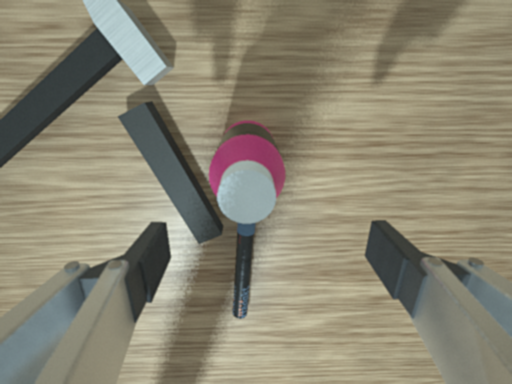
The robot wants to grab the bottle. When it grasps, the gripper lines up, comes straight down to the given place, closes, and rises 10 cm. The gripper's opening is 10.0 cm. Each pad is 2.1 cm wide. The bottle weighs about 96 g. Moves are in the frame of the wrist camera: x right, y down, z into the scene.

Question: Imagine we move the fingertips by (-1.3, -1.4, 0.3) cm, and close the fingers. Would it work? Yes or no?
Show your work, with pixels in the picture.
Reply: Open fingertips: (144, 211) and (339, 210)
Their height above the table: 9.5 cm
Way in: clear.
The fingers overlap it by 0.6 cm from their tips.
Width at the pads: 2.7 cm
Once gripped, the pads press on it head-on.
Weight: about 96 g
Center of mass: (247, 163), 0.7 cm horizontally from the middle of where it's gripped
The pads can hold that.
Answer: Yes

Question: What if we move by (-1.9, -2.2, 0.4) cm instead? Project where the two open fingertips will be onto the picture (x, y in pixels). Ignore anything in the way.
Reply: (136, 195) and (328, 194)

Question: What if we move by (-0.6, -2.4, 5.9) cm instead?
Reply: (187, 191) and (325, 191)
